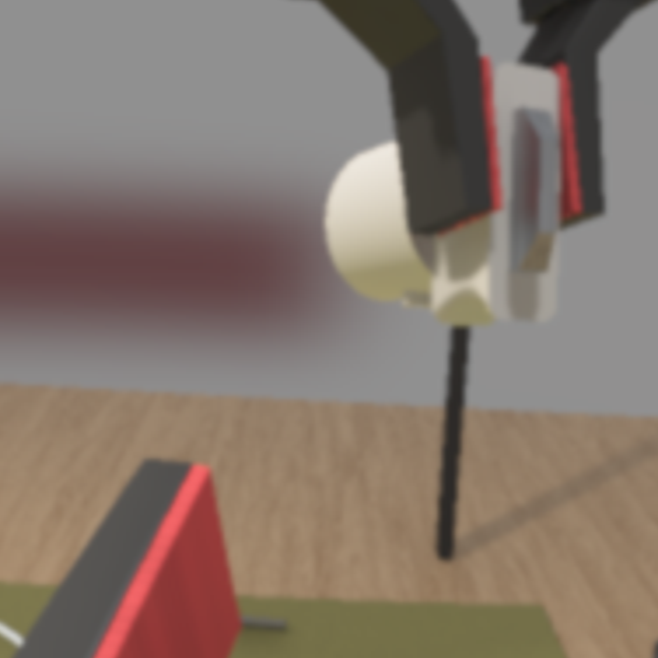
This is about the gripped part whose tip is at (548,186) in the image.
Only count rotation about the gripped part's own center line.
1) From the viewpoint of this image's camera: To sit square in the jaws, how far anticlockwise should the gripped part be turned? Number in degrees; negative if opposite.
3.7

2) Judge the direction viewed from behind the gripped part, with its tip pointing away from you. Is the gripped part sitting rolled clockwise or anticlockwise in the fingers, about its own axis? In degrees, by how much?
anticlockwise, 3.7°

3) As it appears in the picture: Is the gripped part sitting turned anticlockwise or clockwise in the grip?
clockwise
